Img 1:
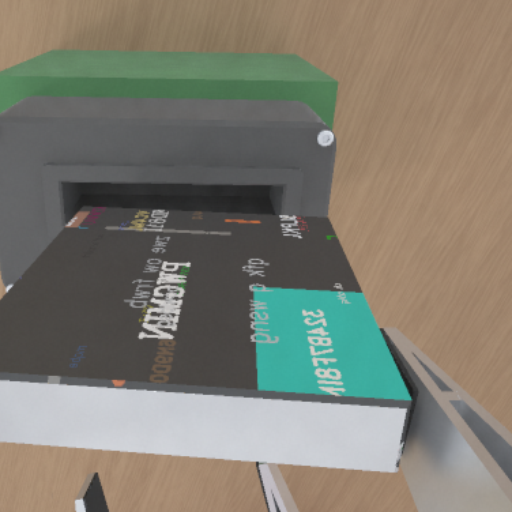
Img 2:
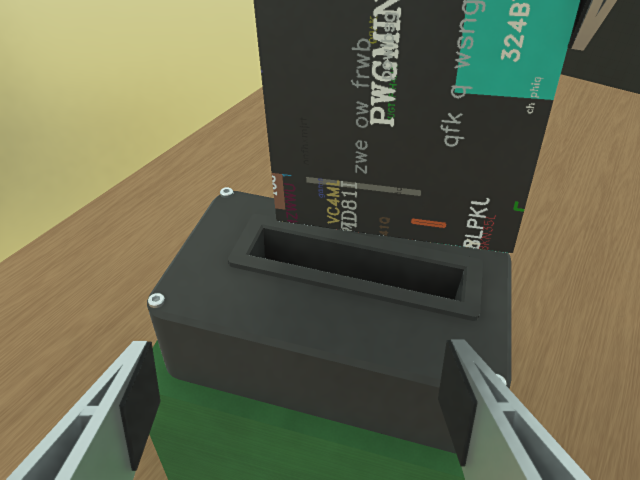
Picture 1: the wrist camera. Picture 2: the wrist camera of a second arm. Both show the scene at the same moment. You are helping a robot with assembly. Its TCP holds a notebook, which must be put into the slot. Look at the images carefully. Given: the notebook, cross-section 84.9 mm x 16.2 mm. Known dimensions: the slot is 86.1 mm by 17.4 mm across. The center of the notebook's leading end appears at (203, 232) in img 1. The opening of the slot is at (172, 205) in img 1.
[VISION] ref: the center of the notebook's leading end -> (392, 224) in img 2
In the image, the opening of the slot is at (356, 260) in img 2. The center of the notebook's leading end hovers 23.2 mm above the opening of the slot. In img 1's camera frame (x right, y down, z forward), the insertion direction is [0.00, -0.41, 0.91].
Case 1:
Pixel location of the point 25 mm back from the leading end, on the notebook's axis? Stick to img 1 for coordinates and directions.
(197, 261)
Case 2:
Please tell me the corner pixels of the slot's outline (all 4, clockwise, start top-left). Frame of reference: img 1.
(60, 182), (284, 186), (280, 227), (64, 224)
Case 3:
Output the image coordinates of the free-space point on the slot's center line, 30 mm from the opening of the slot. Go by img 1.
(168, 238)
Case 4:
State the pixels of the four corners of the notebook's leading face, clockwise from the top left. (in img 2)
(290, 200), (510, 228), (510, 253), (278, 221)
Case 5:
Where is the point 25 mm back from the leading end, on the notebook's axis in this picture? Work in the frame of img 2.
(396, 166)
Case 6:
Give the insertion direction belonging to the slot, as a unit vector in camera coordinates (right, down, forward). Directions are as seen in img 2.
[-0.03, 0.73, 0.69]
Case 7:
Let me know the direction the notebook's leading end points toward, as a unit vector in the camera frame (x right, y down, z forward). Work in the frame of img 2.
[0.03, 0.78, 0.63]
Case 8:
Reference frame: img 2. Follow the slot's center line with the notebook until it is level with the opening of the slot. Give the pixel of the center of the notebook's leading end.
(384, 267)
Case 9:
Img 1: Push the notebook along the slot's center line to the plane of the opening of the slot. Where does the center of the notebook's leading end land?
(202, 207)
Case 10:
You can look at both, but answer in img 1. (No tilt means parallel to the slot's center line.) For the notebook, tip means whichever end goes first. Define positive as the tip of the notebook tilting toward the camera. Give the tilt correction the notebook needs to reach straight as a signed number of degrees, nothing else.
3
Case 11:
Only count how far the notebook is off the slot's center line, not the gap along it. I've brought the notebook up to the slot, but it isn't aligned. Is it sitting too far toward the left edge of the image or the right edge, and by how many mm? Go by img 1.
The right edge, 11.9 mm
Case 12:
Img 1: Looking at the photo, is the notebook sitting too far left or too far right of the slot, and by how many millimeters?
Too far right, 11.9 mm
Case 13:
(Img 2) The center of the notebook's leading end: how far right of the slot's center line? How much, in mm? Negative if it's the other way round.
11.8
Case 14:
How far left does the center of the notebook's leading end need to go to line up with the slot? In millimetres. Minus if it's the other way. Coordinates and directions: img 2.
11.8
